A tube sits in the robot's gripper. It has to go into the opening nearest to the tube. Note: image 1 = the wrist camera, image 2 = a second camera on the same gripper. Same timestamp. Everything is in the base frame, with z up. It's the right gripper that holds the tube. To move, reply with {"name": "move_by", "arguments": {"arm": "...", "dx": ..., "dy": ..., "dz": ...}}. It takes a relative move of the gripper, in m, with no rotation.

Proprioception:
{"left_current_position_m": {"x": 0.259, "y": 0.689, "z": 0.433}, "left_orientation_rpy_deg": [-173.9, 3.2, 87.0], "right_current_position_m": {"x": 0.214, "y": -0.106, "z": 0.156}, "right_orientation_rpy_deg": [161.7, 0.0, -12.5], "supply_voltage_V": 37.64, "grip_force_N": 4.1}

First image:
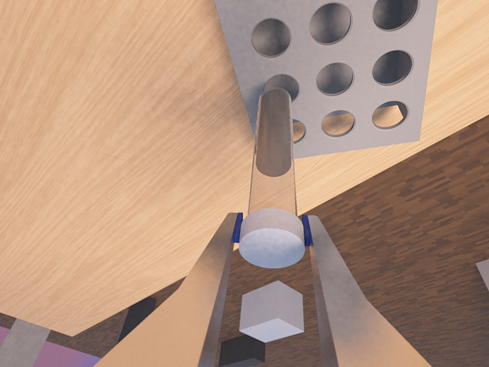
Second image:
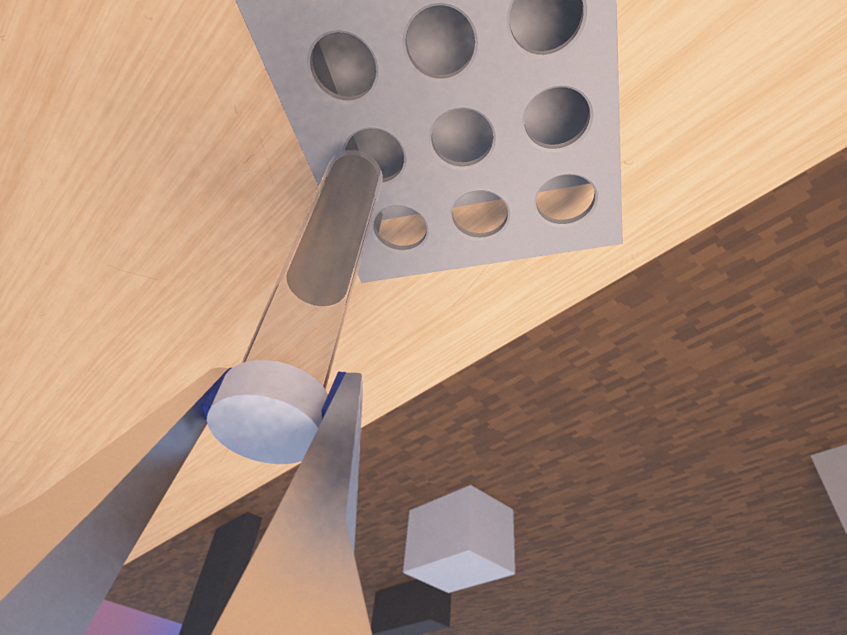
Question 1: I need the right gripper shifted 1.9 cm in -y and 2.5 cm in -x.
{"name": "move_by", "arguments": {"arm": "right", "dx": -0.025, "dy": -0.019, "dz": 0.000}}
